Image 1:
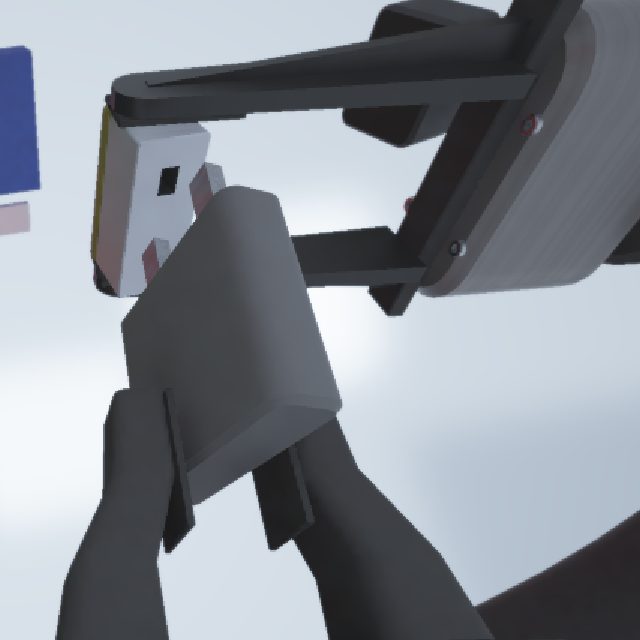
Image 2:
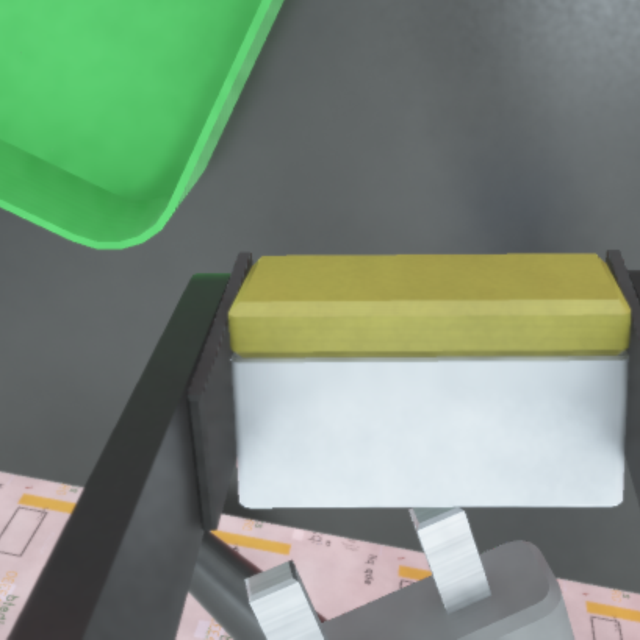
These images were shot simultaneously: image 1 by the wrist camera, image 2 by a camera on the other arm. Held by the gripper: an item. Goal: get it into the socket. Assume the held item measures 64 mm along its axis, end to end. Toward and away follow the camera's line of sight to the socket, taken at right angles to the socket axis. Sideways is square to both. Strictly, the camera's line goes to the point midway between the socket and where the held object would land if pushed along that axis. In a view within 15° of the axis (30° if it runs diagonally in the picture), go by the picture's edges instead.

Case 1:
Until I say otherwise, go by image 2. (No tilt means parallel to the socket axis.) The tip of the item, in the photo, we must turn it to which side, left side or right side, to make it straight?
right

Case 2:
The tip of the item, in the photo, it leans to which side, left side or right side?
left

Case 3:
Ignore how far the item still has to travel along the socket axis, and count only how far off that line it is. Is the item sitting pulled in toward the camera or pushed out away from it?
Pushed out away from the camera, 3.2 mm.

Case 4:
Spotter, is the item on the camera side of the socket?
No

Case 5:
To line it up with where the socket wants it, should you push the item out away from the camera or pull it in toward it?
Pull in

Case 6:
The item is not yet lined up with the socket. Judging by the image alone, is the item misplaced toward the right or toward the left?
Toward the left

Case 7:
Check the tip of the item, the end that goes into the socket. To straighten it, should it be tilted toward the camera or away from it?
Away from it
